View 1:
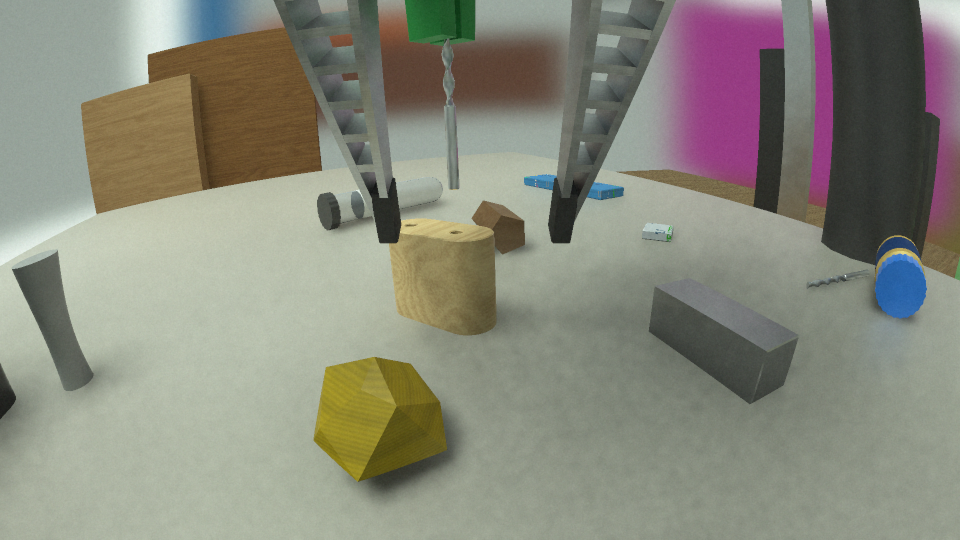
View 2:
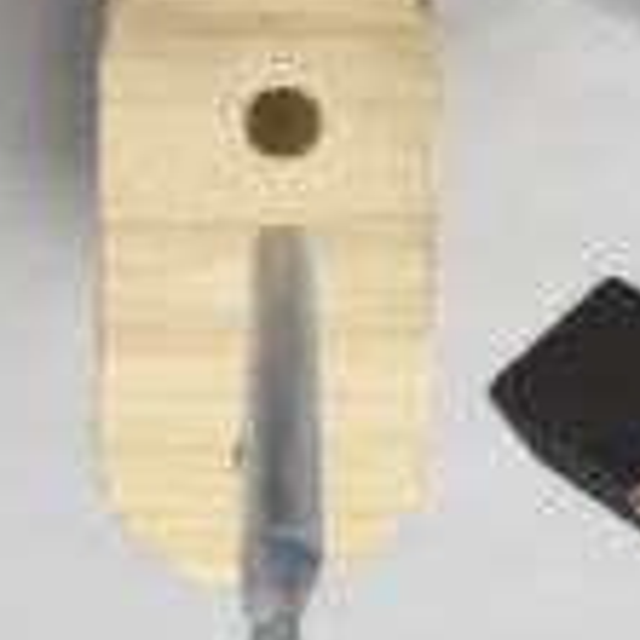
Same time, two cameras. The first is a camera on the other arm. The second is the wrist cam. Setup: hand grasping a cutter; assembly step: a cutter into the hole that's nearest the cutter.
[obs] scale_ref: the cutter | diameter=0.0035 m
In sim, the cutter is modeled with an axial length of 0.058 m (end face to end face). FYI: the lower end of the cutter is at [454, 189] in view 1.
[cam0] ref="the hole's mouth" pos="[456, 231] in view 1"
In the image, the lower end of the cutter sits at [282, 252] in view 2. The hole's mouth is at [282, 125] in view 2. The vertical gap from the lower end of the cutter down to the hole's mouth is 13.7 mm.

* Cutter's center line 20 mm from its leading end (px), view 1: [450, 124]
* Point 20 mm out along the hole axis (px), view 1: [452, 169]
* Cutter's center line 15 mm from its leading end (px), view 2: [282, 420]
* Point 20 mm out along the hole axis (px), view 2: [282, 320]
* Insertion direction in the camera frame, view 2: [0.00, -0.32, 0.95]
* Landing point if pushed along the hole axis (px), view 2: [282, 124]
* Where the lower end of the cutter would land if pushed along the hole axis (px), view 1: [456, 231]
